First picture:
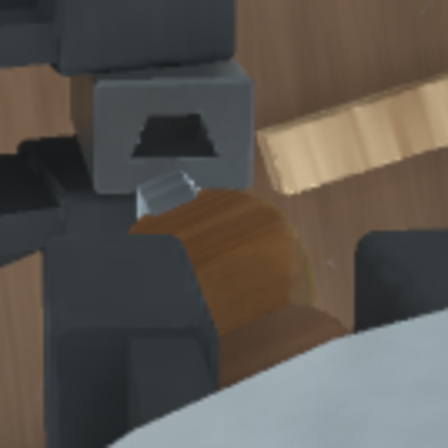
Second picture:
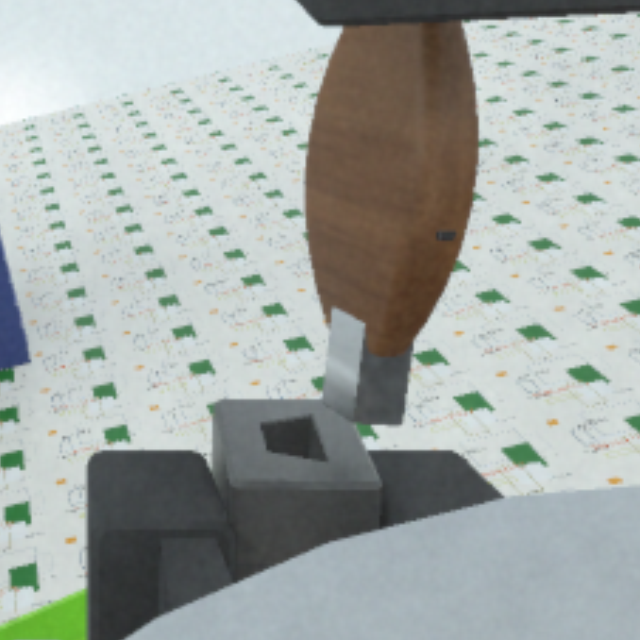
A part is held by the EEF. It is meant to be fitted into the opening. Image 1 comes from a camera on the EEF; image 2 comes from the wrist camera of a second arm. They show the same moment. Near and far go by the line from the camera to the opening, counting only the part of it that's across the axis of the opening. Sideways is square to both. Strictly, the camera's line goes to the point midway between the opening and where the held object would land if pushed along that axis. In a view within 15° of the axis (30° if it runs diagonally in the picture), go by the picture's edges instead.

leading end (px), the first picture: (163, 191)
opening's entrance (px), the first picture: (174, 137)
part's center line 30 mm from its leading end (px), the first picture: (260, 358)
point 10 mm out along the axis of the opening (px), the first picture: (194, 171)
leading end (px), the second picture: (356, 411)
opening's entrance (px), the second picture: (292, 437)
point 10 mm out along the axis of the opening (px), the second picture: (300, 303)
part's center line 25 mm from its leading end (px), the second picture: (401, 43)
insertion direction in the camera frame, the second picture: [0.00, 0.95, 0.32]
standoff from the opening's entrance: 2.6 mm
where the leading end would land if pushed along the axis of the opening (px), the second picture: (353, 445)
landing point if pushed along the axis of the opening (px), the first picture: (159, 182)

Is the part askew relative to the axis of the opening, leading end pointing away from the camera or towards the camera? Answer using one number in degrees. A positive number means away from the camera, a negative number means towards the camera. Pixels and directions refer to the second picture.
-4

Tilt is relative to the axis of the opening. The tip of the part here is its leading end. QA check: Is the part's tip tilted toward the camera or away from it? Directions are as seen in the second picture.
The tip is tilted 4° toward the camera.

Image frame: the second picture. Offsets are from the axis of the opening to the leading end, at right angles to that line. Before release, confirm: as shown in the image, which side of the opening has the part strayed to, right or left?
Right

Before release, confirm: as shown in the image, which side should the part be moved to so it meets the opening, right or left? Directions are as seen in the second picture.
Left

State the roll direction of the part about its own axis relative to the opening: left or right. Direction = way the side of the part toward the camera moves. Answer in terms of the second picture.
right

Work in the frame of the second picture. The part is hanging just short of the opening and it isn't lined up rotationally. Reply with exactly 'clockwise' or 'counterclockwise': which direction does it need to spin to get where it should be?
clockwise
